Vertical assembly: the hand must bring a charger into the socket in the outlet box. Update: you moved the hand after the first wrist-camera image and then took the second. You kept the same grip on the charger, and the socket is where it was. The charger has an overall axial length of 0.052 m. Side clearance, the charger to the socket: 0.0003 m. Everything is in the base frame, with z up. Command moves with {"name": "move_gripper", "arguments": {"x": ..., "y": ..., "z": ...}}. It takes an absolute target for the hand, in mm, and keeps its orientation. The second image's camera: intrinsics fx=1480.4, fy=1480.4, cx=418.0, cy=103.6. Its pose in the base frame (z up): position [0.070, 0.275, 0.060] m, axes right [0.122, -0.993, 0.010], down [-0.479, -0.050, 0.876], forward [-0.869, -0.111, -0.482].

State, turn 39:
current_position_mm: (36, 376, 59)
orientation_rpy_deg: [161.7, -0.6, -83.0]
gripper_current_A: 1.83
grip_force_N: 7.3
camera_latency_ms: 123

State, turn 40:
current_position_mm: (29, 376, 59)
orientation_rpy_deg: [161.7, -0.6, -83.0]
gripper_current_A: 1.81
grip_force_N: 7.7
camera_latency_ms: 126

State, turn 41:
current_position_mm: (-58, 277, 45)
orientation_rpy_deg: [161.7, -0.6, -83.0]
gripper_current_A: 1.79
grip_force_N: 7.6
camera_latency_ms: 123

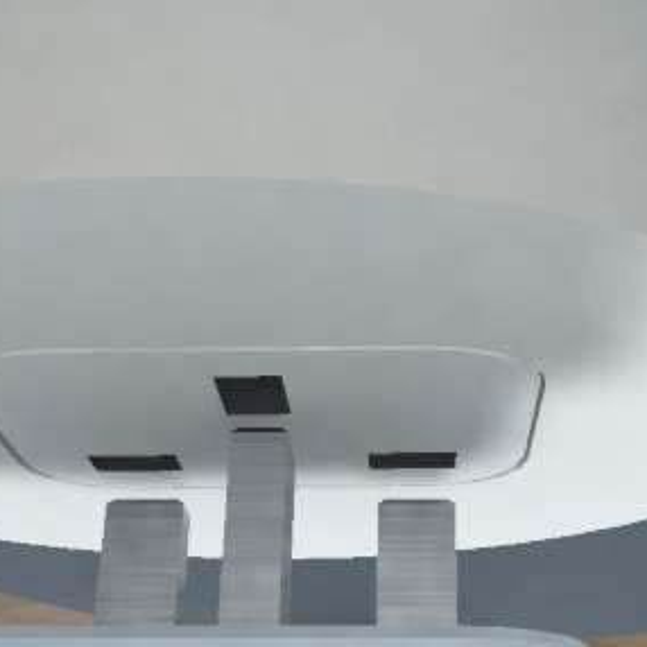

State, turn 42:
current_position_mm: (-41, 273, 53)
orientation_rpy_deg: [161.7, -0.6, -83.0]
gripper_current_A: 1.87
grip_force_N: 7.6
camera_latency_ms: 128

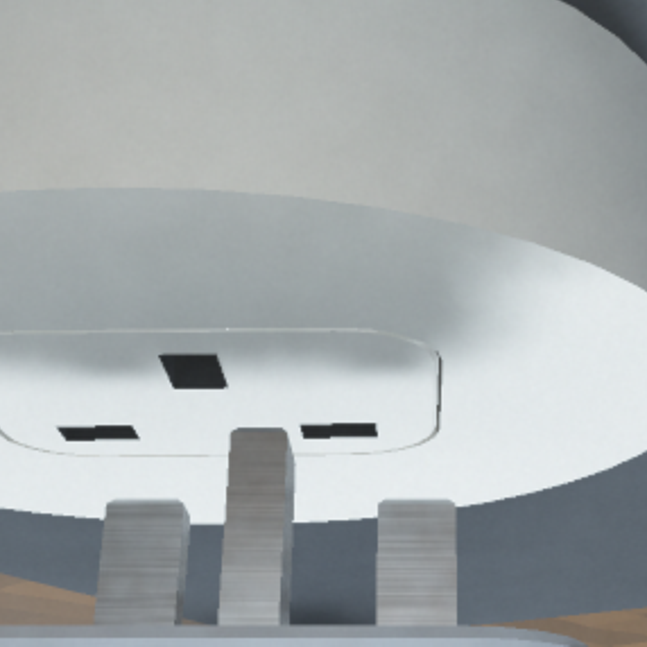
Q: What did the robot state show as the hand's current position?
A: (-41, 273, 53)

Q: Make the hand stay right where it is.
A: {"name": "move_gripper", "arguments": {"x": -41, "y": 273, "z": 53}}

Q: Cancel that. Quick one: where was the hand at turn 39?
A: (36, 376, 59)
